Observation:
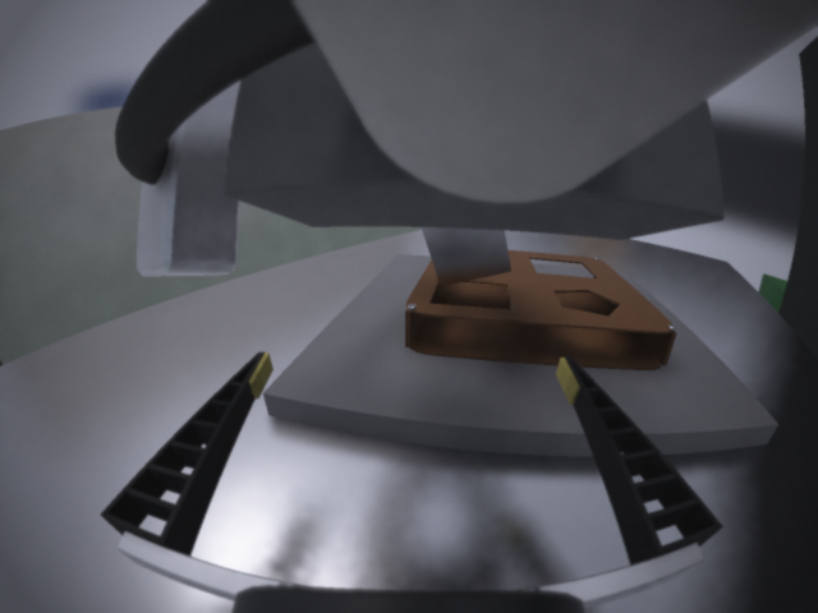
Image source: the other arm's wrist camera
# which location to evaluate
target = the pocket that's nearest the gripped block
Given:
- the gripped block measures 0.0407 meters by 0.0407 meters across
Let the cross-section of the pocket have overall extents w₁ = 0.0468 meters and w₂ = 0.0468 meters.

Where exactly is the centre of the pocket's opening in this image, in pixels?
x=472, y=291
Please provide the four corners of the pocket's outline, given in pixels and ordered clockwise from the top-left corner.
x=439, y=278, x=507, y=282, x=511, y=308, x=429, y=302
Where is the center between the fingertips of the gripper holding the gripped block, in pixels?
x=458, y=217
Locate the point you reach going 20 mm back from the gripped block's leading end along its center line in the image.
x=465, y=231
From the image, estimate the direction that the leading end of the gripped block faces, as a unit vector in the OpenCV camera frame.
[0.30, 0.74, 0.60]
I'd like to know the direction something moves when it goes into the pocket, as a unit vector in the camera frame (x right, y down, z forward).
[0.00, 0.93, 0.38]
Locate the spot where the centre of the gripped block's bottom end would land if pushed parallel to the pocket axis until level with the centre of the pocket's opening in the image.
x=470, y=292
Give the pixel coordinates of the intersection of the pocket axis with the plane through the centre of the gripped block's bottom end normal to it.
x=474, y=259
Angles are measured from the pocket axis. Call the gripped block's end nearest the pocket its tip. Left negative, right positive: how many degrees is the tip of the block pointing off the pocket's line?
14°
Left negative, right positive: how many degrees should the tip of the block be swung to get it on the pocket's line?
-14°
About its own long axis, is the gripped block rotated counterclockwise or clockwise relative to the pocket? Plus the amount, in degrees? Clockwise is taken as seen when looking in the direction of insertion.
counterclockwise, 6 deg
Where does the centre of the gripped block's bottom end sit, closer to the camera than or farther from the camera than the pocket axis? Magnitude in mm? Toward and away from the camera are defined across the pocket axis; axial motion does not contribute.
Unclear from this view: somewhere between 7.0 mm closer and 4.0 mm farther. I'd look again from closer, or from another side.
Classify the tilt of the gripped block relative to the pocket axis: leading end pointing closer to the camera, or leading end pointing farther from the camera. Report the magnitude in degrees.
farther, 20 deg
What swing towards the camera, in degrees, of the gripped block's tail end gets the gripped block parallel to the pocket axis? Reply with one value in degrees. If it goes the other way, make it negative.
-20
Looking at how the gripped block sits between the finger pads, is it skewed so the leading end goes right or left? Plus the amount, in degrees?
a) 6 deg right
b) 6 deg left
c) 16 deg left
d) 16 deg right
d
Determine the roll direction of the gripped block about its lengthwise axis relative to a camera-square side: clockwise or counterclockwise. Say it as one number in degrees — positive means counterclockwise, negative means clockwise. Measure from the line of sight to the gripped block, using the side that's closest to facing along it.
-2
